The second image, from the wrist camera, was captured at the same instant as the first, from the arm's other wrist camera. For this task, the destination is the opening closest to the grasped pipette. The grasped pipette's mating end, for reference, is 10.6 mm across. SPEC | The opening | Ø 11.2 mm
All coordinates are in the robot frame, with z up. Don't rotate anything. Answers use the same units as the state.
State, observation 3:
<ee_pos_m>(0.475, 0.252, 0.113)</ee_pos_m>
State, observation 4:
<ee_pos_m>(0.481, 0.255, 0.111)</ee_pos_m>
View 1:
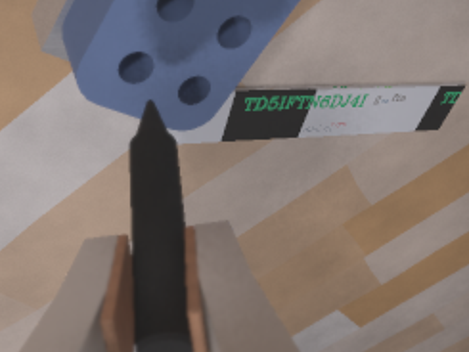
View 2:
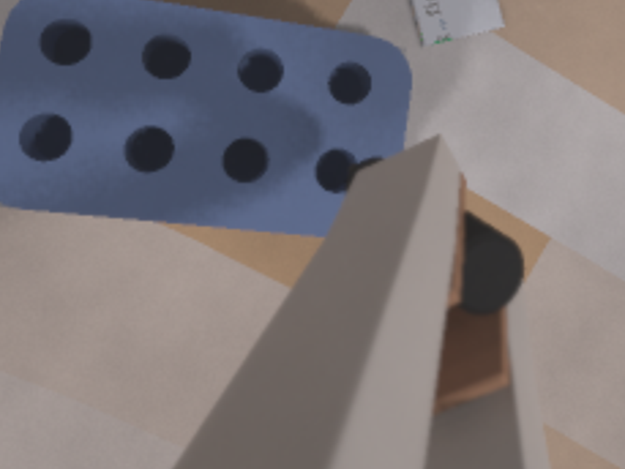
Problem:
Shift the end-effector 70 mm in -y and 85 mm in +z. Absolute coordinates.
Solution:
(0.481, 0.185, 0.196)
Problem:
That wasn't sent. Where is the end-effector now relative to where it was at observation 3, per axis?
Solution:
(0.006, 0.003, -0.002)
